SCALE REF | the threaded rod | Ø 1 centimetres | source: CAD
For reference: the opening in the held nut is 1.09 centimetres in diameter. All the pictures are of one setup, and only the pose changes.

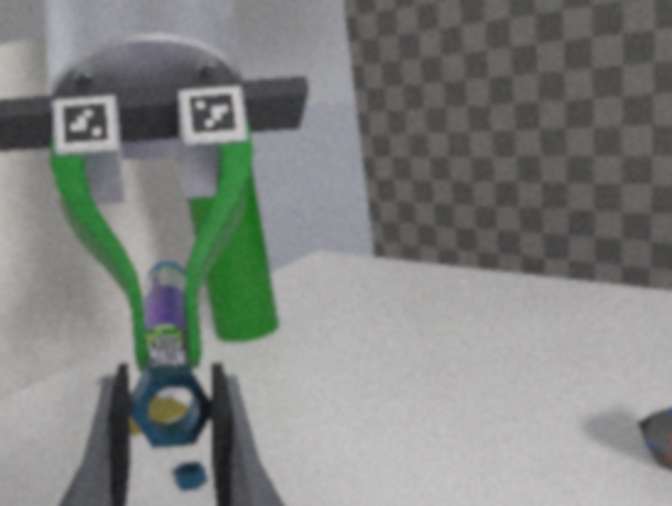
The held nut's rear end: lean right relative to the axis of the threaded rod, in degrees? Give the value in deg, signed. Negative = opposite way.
10
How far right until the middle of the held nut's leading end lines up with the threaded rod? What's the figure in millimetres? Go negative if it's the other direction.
-0.3
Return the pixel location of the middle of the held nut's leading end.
[166, 399]
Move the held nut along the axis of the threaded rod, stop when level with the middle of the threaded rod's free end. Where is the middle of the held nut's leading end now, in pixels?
[166, 370]

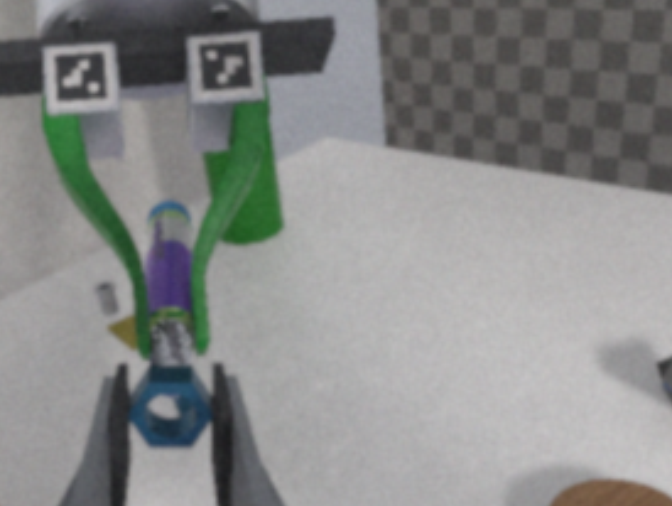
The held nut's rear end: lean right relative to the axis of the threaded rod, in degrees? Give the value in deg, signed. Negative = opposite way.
0
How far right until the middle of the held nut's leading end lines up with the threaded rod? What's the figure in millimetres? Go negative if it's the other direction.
0.0
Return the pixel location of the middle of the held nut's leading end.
[170, 396]
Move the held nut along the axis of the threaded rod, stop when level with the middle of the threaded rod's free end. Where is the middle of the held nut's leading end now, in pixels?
[170, 381]

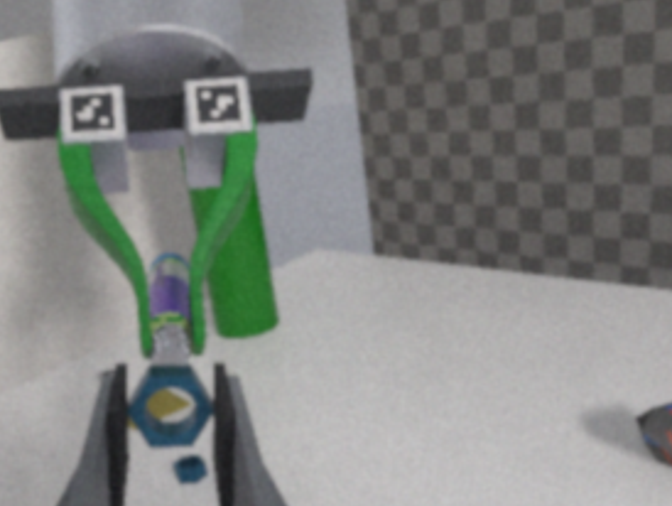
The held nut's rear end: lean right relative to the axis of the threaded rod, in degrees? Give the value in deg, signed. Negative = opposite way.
0
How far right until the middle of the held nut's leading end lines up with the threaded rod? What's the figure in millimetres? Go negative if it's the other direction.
0.0
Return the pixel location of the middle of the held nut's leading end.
[170, 398]
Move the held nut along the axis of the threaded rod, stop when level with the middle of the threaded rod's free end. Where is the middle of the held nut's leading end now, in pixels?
[170, 365]

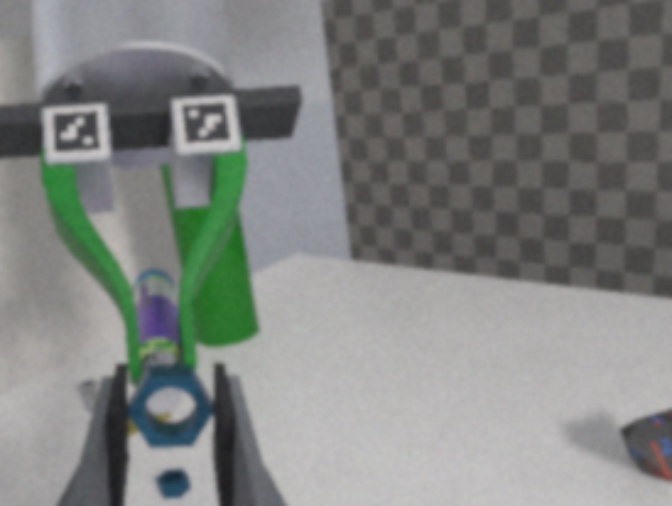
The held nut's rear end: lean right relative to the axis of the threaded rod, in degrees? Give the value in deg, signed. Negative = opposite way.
-2
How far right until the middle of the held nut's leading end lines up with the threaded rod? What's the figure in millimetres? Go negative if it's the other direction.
-2.1
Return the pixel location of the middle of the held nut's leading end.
[170, 398]
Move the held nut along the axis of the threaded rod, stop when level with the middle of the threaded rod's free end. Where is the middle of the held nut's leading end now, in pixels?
[168, 376]

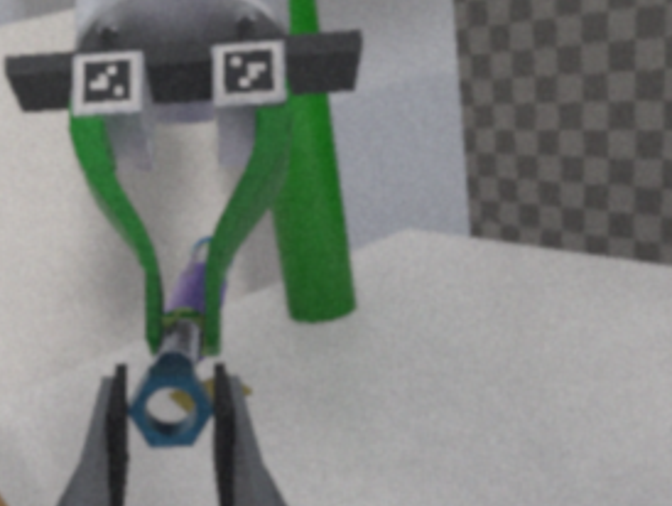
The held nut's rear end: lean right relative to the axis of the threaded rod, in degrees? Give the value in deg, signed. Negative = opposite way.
6
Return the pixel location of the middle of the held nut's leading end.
[170, 398]
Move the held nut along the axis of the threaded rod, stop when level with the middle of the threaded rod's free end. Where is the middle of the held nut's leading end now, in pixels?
[171, 395]

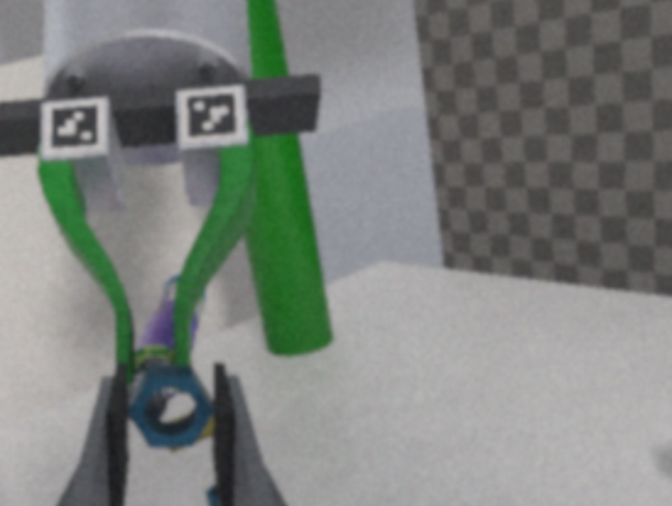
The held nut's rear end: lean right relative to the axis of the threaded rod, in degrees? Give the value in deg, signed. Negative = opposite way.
5
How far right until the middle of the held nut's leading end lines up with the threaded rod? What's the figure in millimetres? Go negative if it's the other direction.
-5.0
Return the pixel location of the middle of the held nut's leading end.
[170, 398]
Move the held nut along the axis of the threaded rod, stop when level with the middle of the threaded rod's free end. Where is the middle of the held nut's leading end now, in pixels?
[170, 397]
